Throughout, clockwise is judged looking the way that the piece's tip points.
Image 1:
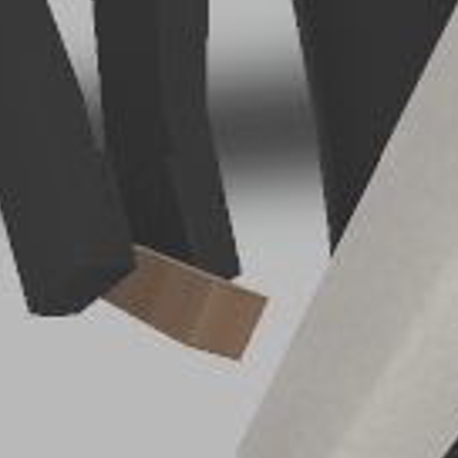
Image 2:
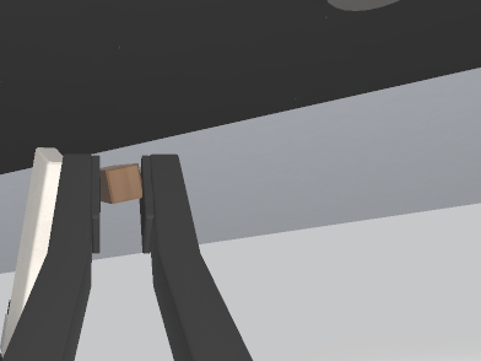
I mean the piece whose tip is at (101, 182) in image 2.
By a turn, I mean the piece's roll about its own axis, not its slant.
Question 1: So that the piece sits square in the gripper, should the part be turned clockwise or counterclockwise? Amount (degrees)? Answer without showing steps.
clockwise, 11.2 degrees
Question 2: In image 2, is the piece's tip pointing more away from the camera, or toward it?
away
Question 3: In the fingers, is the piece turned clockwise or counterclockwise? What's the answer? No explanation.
counterclockwise
